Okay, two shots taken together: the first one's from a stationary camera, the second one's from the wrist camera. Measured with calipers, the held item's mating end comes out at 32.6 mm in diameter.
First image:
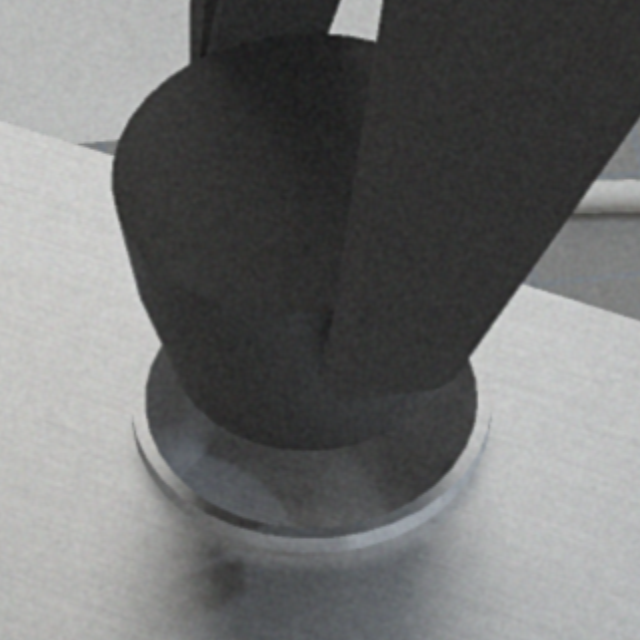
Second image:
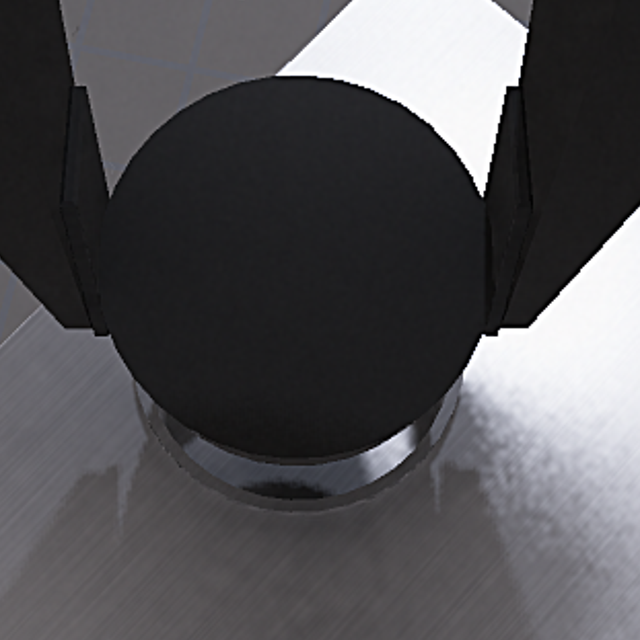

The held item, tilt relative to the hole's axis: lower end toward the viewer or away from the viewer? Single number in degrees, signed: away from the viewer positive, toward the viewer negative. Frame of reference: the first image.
1
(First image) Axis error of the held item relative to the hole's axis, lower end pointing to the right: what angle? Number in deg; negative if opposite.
2
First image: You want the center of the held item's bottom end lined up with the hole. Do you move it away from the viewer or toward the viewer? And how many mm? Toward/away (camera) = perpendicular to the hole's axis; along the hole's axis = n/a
0 mm
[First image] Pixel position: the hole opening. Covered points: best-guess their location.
x=311, y=395
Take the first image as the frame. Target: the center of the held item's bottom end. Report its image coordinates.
x=312, y=338
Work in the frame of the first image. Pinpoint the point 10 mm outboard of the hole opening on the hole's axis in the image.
x=310, y=329
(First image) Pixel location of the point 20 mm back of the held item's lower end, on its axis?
x=304, y=197
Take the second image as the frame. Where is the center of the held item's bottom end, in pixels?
x=296, y=323
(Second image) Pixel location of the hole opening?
x=298, y=346
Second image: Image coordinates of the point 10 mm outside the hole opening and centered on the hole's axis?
x=297, y=322
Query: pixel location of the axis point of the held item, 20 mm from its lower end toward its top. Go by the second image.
x=296, y=273
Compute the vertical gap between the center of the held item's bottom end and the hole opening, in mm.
8 mm
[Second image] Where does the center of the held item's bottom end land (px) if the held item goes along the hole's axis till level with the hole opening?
x=297, y=344
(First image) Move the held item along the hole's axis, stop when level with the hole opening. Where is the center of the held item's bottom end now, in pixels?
x=312, y=393
